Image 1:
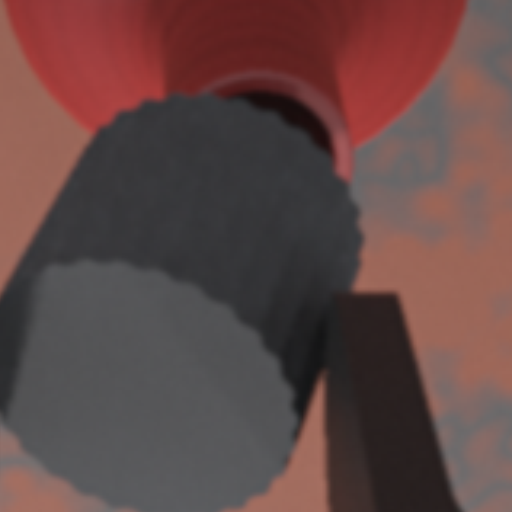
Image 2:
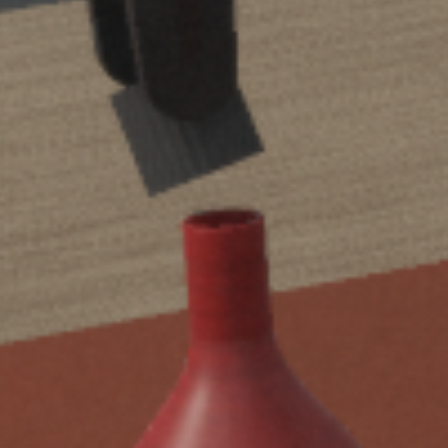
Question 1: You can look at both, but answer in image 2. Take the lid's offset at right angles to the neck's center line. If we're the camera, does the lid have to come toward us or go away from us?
toward us

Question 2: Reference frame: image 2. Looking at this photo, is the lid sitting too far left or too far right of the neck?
It's sitting too far left.

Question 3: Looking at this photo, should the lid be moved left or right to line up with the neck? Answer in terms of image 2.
It should be moved right.

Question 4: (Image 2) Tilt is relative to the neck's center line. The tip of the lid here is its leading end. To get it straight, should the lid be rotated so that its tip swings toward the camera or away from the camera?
Away from the camera

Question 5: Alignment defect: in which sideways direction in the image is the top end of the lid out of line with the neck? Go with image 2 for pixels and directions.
Left
